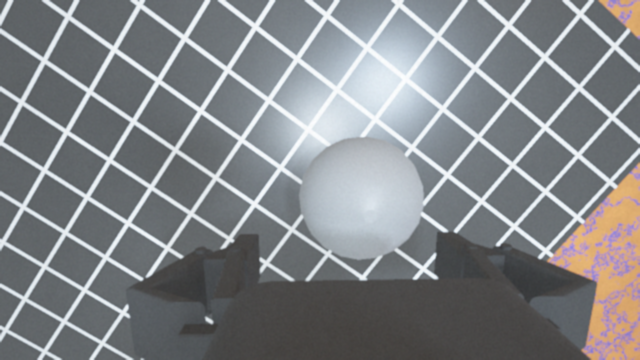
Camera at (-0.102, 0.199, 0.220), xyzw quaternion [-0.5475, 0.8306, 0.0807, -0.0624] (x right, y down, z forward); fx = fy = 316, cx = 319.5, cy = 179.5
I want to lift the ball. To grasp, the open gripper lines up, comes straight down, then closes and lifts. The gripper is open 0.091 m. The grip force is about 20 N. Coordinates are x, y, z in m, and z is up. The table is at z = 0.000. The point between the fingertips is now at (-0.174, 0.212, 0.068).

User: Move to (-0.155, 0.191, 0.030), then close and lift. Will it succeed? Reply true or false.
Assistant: true

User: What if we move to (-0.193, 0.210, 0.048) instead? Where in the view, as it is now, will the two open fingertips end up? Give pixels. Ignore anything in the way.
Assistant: (281, 267) and (435, 265)

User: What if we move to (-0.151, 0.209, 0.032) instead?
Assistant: (258, 195) and (406, 193)

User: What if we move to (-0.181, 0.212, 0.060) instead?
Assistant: (267, 261) and (434, 259)

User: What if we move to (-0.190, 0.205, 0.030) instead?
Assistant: (290, 246) and (431, 244)
